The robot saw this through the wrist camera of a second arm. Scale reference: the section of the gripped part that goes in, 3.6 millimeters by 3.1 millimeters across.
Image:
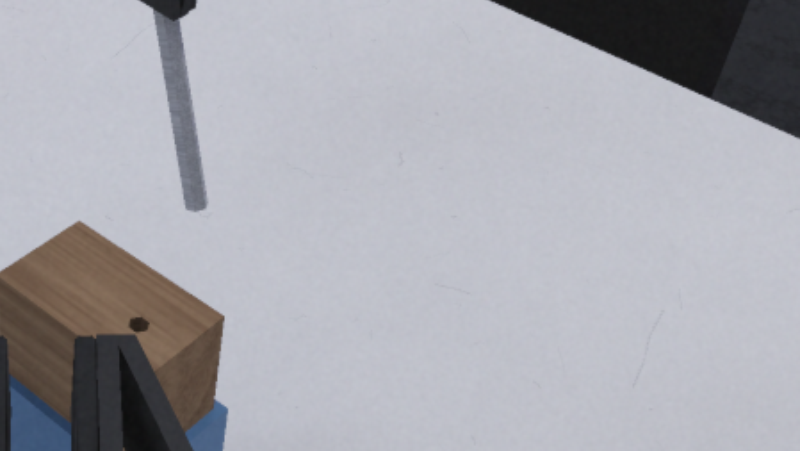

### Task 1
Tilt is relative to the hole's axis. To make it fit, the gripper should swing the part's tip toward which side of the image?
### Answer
Left

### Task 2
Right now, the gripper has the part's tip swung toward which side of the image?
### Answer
Right

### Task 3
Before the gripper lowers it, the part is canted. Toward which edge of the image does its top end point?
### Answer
Left

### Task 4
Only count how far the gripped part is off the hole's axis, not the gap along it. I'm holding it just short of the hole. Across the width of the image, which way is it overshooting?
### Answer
To the right.

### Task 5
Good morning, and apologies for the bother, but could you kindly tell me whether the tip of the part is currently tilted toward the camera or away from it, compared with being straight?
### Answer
Toward

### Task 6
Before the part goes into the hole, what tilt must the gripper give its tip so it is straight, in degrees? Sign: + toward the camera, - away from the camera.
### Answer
-15.1°

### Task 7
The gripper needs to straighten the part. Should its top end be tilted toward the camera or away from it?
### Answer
toward

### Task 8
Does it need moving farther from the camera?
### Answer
Yes.

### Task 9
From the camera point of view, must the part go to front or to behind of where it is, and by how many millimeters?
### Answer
To behind, 6 mm
